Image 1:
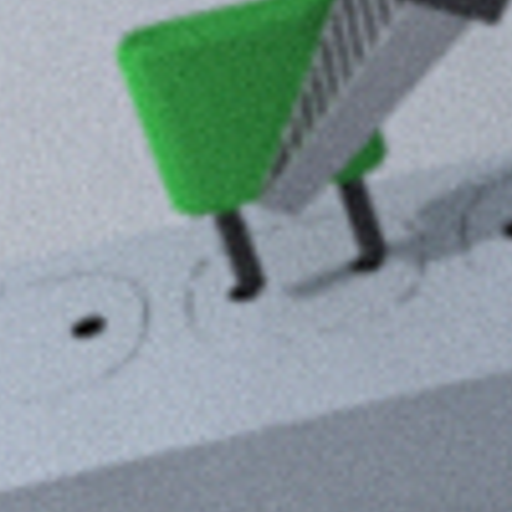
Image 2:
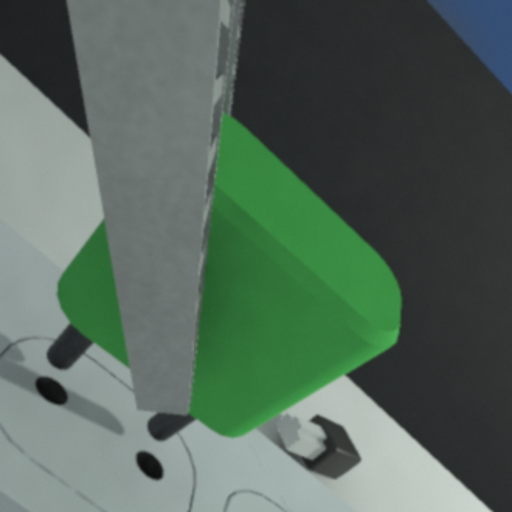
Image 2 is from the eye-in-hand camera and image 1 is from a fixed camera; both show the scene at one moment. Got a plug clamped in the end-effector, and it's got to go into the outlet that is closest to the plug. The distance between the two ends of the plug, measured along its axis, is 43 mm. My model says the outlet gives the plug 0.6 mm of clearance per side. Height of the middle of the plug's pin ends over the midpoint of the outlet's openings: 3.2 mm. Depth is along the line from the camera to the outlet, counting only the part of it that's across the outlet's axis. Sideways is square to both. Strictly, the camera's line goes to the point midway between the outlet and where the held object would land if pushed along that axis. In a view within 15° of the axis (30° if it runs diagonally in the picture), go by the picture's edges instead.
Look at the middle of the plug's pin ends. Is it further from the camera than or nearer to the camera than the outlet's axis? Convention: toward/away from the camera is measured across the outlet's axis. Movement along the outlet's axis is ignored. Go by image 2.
Further
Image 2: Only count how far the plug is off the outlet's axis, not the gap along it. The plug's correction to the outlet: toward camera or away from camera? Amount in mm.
Toward camera, 3.3 mm.
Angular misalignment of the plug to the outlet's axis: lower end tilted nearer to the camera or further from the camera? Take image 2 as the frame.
Further
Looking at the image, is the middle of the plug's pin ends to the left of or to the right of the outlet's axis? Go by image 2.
Left
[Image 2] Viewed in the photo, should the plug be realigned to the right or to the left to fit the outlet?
Right
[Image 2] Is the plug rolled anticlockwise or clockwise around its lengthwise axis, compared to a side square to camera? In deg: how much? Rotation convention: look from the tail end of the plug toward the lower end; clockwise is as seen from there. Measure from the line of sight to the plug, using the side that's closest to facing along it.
Anticlockwise, 15°
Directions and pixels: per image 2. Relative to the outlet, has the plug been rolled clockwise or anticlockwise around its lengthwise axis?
Anticlockwise
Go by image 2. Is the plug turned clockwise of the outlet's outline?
No.
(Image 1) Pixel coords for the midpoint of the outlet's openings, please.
[306, 277]
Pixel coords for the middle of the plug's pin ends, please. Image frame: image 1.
[315, 273]
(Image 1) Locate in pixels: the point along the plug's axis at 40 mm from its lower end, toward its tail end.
[230, 34]
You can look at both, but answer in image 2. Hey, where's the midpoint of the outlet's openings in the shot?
[102, 428]
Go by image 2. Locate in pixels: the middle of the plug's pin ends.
[109, 395]
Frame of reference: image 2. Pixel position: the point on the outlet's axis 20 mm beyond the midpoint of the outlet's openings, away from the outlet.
[185, 342]
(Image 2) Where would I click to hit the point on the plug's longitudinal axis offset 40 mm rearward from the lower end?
[285, 238]
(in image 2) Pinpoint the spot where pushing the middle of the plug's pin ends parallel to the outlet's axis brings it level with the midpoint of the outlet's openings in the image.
[97, 408]
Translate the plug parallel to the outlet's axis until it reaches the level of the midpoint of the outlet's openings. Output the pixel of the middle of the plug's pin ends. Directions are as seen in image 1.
[321, 288]
